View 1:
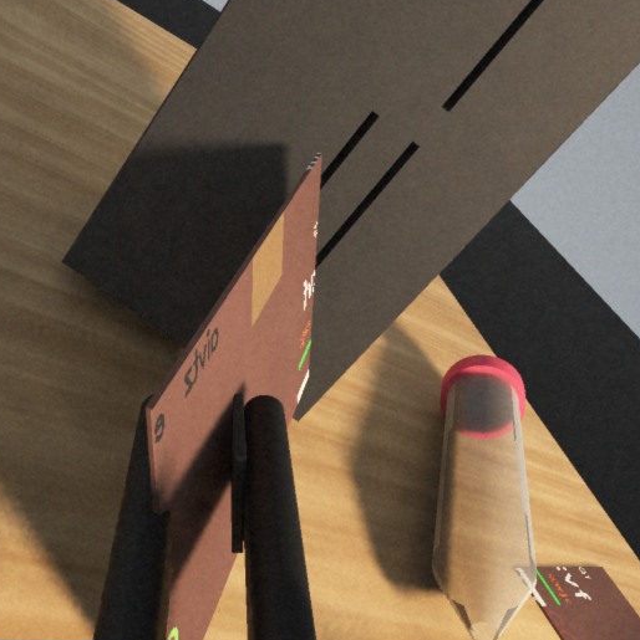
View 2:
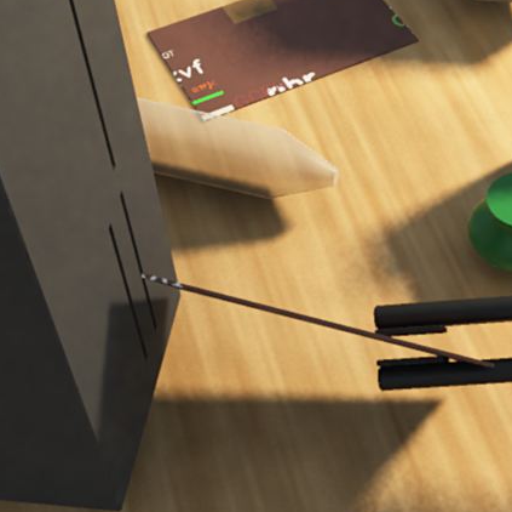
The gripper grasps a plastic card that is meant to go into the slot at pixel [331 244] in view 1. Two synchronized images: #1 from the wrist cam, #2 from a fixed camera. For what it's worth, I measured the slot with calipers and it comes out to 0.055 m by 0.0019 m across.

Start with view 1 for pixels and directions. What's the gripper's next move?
Tilt the plastic card's back end 10° right and 4° closer to the camera, pivoting on its leading end. Turn it 34° clockwise, as seen from its back end. Shift the plastic card 3.4 mm right and 5.2 mm closer to the camera. Then guide it straight in.
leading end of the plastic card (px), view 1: (312, 273)
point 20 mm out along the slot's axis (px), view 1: (329, 281)
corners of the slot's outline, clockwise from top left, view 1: (410, 143), (418, 148), (262, 331), (256, 327)
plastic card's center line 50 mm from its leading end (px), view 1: (245, 410)
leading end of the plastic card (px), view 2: (162, 281)
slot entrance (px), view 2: (139, 265)
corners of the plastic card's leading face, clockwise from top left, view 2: (143, 273), (178, 285), (178, 288), (142, 277)
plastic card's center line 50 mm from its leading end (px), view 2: (348, 329)
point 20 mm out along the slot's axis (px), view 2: (216, 271)
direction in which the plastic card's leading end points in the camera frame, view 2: [-0.97, -0.24, 0.03]
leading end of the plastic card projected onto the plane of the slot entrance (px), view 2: (143, 280)
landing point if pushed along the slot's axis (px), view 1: (313, 264)

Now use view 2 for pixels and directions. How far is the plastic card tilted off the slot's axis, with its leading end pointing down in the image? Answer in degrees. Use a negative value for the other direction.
-10

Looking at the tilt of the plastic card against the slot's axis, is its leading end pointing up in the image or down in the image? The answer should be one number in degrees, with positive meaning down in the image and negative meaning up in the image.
-10

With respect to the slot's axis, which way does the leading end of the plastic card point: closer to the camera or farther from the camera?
closer

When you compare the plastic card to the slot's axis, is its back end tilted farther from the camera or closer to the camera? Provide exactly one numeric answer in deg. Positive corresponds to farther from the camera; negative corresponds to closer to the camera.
4
